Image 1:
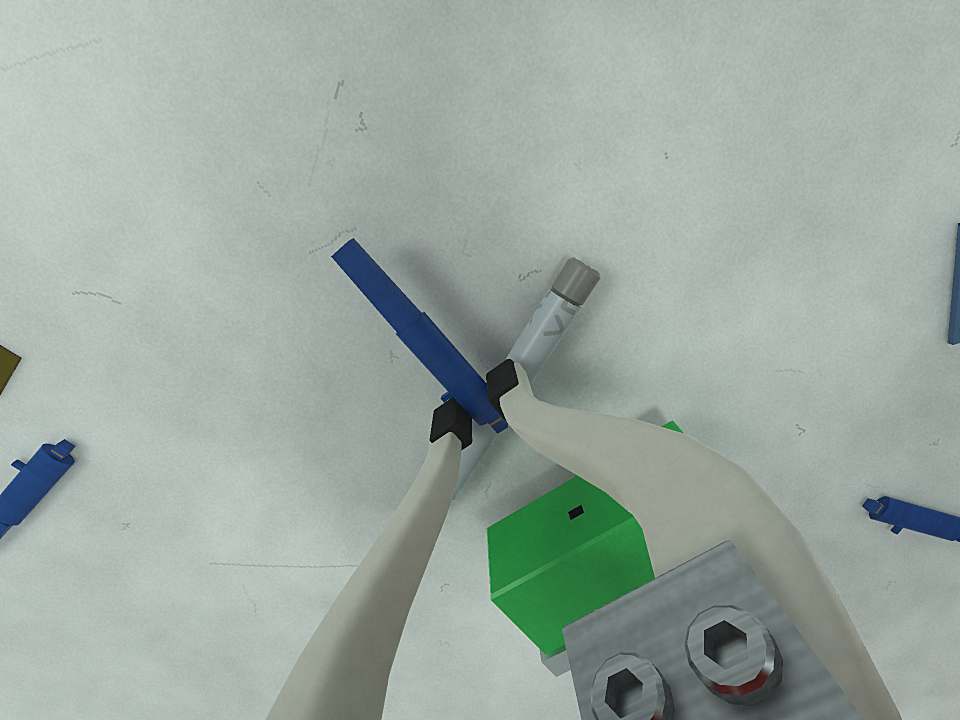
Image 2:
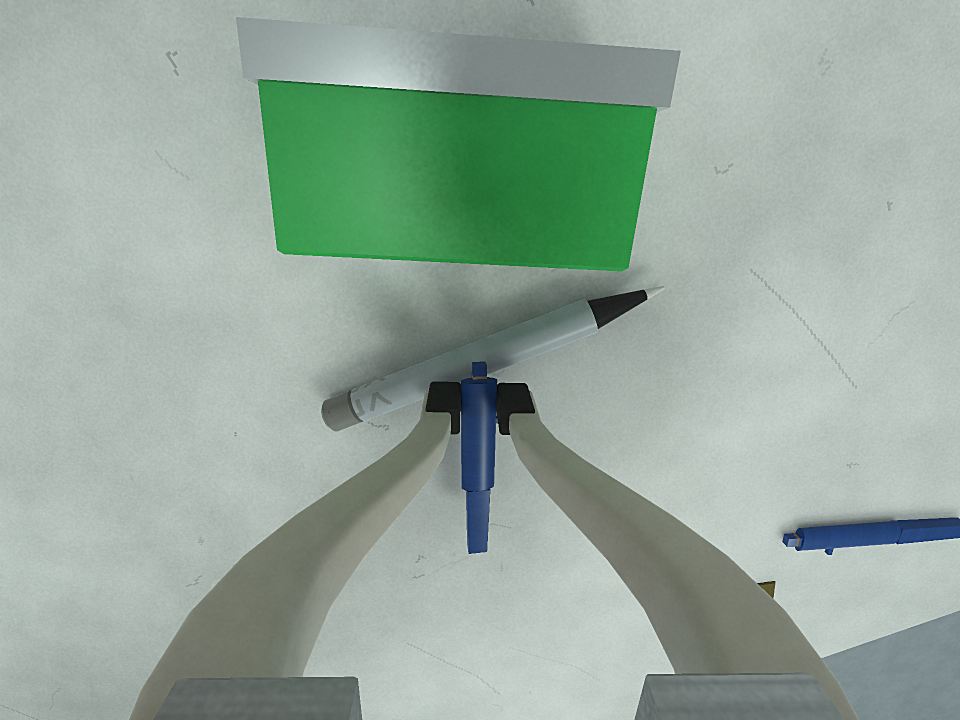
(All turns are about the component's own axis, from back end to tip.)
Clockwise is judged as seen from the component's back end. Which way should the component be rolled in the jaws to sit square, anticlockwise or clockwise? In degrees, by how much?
anticlockwise, 7°
